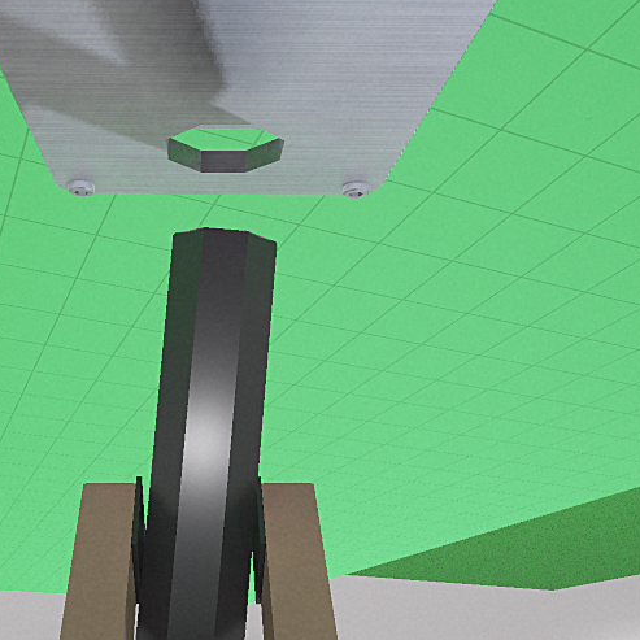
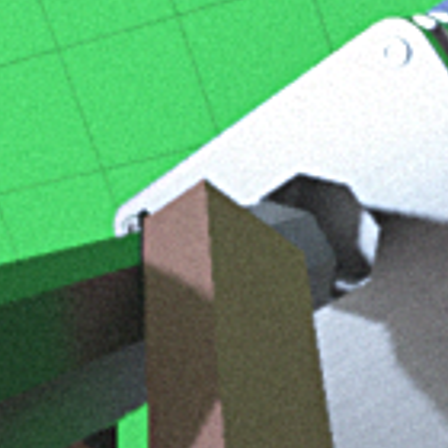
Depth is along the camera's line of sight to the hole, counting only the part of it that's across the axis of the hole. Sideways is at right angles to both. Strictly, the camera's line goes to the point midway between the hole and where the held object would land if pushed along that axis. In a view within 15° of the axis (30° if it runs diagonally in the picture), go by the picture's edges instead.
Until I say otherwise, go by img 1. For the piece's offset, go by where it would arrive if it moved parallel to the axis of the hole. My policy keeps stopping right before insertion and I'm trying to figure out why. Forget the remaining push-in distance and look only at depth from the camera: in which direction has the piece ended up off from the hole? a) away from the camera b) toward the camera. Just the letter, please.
b
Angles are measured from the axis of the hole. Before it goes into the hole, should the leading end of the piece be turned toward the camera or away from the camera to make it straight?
away
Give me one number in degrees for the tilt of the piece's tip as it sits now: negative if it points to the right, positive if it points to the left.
-5°
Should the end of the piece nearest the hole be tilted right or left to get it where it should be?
left
